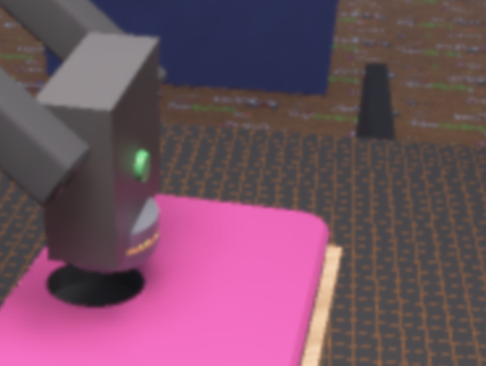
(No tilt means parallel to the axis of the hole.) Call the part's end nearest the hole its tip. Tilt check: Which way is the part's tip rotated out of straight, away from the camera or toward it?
The tip is rotated 4° away from the camera.

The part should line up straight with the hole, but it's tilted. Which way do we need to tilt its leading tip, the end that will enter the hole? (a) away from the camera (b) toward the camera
b

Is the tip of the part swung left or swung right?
It's swung right.

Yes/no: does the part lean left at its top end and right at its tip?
yes

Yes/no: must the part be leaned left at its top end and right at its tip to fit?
no

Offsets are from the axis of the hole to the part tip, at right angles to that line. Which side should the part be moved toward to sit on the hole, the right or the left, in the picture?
left
